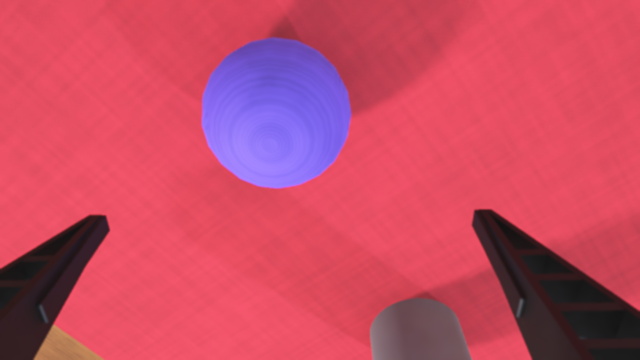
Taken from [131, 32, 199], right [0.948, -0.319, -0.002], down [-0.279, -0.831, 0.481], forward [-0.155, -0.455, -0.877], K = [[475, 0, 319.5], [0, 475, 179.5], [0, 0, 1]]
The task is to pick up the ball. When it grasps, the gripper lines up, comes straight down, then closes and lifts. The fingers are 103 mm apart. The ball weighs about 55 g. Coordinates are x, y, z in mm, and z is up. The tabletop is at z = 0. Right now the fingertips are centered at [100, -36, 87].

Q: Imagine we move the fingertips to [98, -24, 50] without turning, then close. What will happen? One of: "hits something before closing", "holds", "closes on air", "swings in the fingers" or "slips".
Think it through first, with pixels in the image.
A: Open fingertips: [128, 136] and [430, 131]
Their height above the table: 50 mm
Way in: clear.
The fingers overlap it by 6 mm from their tips.
They meet a corner or a slope.
That's too steep for friction to hold.
Answer: slips

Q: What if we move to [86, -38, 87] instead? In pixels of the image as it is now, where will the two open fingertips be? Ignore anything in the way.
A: [70, 238] and [426, 233]

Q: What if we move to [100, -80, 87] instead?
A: [178, 327] and [495, 324]

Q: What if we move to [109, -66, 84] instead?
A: [188, 285] and [516, 281]

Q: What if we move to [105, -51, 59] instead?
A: [175, 207] and [473, 203]
